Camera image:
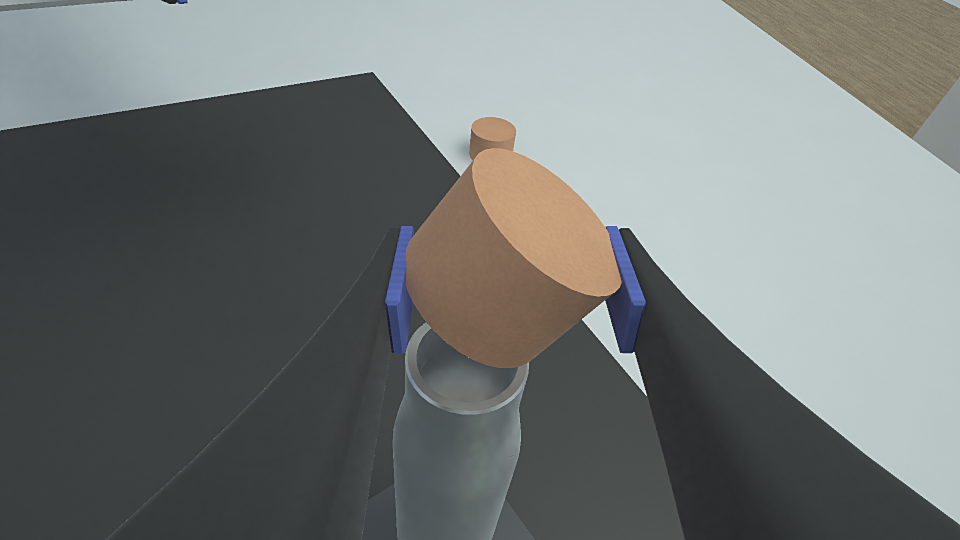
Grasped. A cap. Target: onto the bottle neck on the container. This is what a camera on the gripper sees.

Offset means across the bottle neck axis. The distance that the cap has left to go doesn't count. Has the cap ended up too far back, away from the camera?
Yes
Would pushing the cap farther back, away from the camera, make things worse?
Yes
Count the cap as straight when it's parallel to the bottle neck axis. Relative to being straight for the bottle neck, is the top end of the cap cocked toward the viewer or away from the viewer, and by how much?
Away from the viewer, 6°
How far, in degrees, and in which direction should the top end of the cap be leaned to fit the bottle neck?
29° to the left
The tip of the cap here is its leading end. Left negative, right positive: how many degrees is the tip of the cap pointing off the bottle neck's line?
-29°
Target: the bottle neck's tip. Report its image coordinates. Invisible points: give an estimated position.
(467, 357)
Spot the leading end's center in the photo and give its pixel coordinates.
(476, 294)
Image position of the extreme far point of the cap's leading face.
(479, 242)
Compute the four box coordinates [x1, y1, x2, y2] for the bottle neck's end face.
[407, 311, 526, 410]
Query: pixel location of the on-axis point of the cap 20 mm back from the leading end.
(541, 227)
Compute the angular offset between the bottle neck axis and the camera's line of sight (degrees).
35 degrees
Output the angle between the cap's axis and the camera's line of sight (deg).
54 degrees
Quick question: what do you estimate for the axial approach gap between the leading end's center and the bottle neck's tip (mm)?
20 mm
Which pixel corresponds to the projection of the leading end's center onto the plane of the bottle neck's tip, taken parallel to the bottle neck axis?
(468, 353)
